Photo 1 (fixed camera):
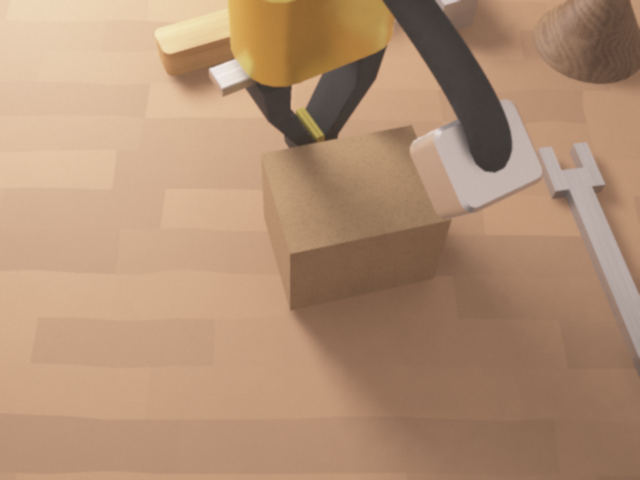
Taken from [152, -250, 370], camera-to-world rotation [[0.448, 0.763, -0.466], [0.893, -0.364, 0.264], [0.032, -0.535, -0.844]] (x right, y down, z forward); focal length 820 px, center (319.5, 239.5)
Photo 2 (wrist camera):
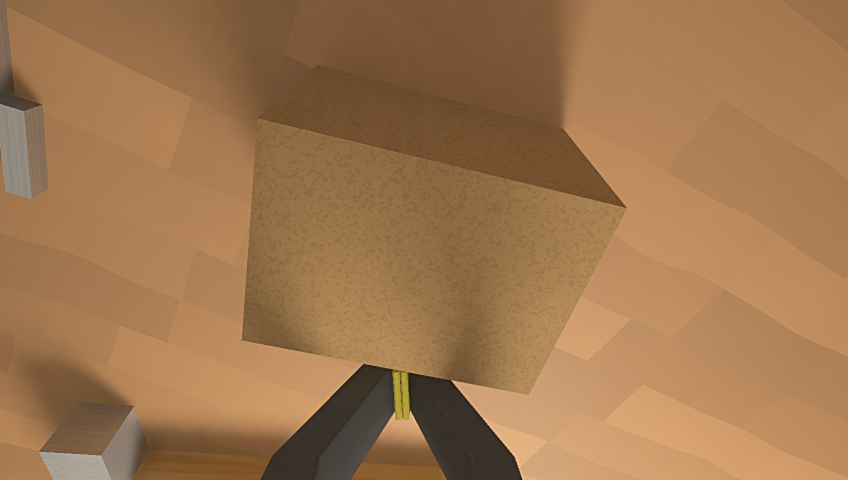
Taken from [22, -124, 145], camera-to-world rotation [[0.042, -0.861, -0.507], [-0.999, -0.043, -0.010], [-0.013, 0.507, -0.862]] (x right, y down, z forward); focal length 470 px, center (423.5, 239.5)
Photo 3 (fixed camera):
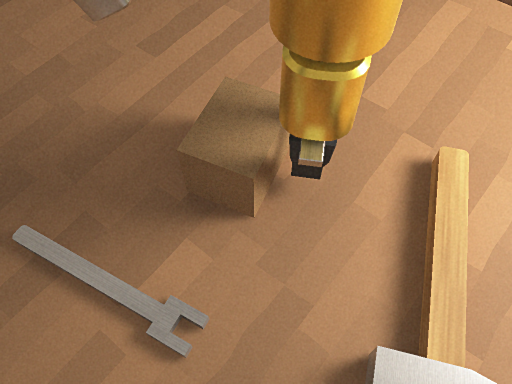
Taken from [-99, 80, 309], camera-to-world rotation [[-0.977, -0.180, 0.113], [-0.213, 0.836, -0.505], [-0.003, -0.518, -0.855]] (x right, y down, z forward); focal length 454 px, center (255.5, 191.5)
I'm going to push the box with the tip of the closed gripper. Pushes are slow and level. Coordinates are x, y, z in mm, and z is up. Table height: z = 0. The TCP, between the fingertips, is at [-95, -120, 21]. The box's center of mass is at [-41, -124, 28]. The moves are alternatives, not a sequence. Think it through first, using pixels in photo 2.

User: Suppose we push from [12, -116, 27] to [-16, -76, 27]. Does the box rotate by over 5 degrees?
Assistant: Center of mass: [419, 223]
Path: [393, 14] to [238, 127]
Looking along the push, its line passes 48 mm right of the center of mass.
Pushing on the right turns it counterclockwise.
Answer: Yes.

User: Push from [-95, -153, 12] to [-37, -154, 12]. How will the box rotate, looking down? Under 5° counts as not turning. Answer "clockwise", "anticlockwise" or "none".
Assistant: Center of mass: [419, 223]
Path: [492, 333] to [519, 192]
Looking along the push, its line passes 30 mm right of the center of mass.
Pushing on the right turns it counterclockwise.
Answer: anticlockwise

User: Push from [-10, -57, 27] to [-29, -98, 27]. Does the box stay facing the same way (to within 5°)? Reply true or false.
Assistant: Center of mass: [419, 223]
Path: [155, 99] to [327, 179]
The line of the push goes through the center of mass.
That leaves almost no lever to turn it.
Answer: true
